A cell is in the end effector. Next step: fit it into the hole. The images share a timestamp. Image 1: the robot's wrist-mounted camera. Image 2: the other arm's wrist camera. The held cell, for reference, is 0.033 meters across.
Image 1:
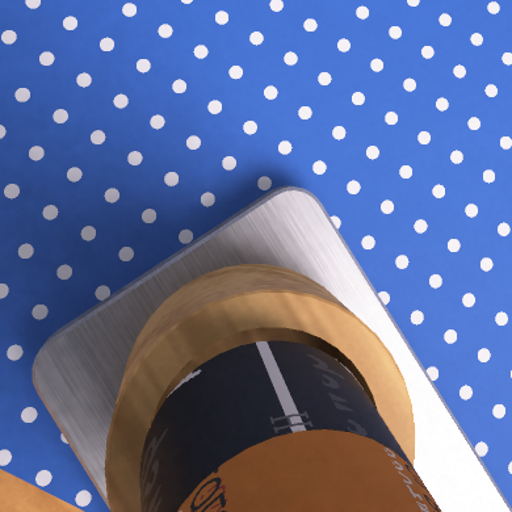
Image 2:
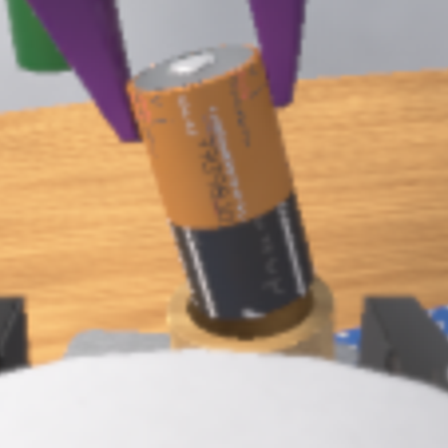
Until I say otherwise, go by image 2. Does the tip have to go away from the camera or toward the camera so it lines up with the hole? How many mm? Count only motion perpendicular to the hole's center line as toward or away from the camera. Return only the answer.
Toward, 0.3 mm

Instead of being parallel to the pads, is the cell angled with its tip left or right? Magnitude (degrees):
0°

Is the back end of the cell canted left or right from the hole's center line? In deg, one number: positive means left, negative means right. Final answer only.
10

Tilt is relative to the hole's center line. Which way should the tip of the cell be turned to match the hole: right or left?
Left

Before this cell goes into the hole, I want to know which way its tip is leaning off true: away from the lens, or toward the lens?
Toward the lens

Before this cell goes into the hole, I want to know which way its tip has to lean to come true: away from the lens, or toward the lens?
Away from the lens
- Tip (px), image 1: [262, 457]
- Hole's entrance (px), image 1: [266, 449]
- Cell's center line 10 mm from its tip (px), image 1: [275, 496]
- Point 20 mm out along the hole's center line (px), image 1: [282, 503]
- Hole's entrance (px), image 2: [250, 302]
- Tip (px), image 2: [254, 285]
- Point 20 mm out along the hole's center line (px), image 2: [246, 237]
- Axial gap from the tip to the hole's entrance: 5.0 mm
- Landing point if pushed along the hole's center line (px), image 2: [255, 301]
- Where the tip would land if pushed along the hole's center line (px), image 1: [259, 445]
